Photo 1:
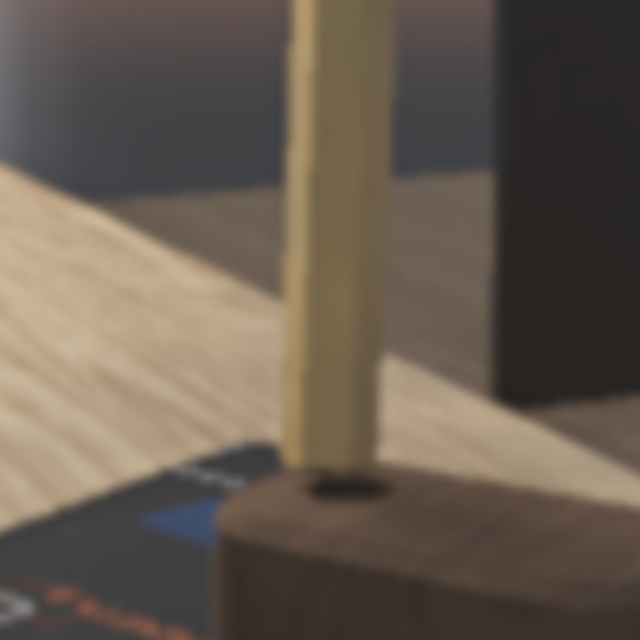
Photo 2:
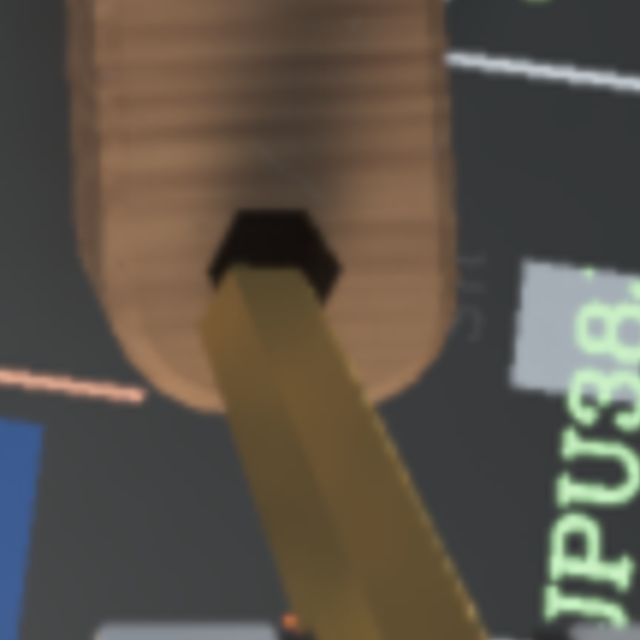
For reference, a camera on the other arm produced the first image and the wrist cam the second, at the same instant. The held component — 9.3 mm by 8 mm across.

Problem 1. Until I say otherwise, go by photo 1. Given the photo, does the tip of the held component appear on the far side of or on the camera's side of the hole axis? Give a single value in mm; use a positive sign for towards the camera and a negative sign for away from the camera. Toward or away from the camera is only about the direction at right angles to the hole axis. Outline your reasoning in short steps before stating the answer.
Photo 1: tip at (329, 465), hole at (349, 488)
Photo 2: tip at (264, 325), hole at (274, 271)
Let g be the gap along the axis, d the offset away from photo 1's camera, and s the offset to the right in photo 1
s ≈ -1.9 mm
In photo 1 it looks 2.2 mm out along the axis: 0.96 g + 0.29 d = 2.2
In photo 2 it looks -2.7 mm across the axis (right is positive): -1.0 d - 0.02 s = -2.7
Solving: g = 1.5 mm, d = 2.7 mm
Final answer: -2.7
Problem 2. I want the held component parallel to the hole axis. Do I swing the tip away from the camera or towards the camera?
away
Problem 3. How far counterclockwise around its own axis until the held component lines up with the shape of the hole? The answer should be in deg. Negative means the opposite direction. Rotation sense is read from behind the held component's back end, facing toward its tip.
2
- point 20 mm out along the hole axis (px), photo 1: (347, 276)
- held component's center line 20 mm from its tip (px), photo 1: (336, 252)
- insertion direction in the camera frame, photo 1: [0.01, 0.98, 0.22]
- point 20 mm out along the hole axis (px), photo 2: (356, 389)
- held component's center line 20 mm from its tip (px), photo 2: (318, 456)
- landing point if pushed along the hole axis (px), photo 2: (259, 317)
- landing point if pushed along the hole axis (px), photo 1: (329, 480)
